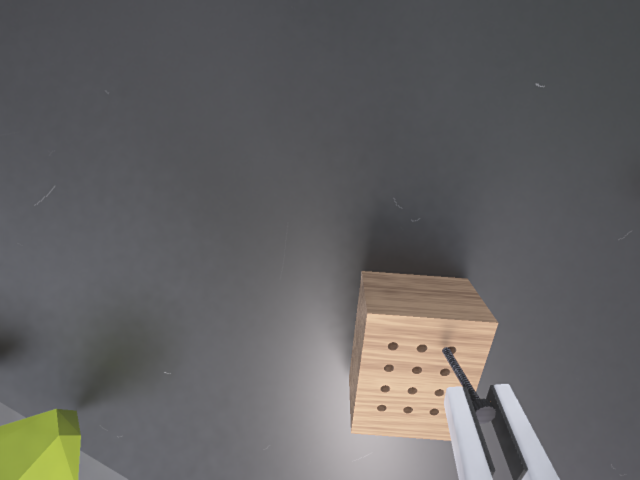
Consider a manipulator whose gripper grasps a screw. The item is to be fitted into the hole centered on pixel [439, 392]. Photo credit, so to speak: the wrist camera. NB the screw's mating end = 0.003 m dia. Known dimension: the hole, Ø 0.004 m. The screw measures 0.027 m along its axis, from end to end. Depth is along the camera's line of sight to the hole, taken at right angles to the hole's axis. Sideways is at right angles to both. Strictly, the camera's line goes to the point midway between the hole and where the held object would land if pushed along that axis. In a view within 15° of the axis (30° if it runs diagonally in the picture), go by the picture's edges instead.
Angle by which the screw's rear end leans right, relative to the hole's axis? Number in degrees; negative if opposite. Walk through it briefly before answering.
Leading end at (445, 349)
20 mm back along its center line: (472, 394)
If it were straight, that would be at (464, 395)
The difference has a component of 7.5 px right
At about 3.29 px/mm, that's 7.5 / 3.29 = 2.3 mm
Its rear end leans asin(2.3 / 20) = 7° that way, so its leading end points left
Answer: +7

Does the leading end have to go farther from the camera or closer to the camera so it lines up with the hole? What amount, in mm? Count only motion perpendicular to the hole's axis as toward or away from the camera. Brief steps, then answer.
Leading end at (445, 349), hole at (439, 392)
Gap along the axis ≈ 1.3 mm
Pushed straight in, it lands at (444, 347)
Its miss has a component of 42.5 px closer to the camera
Scale that way ≈ 1.96 px/mm
Offset = 42.5 / 1.96 = 21.7 mm
Answer: 21.7 mm farther
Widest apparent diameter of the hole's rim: 10 px
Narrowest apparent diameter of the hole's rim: 7 px
